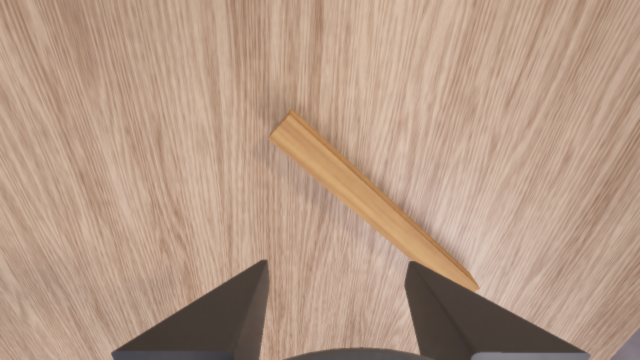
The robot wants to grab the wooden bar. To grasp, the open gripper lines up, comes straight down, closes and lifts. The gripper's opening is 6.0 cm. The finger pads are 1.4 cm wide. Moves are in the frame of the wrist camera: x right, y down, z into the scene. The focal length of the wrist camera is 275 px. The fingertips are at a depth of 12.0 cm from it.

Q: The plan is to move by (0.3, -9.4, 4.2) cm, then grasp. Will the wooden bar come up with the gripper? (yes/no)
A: no
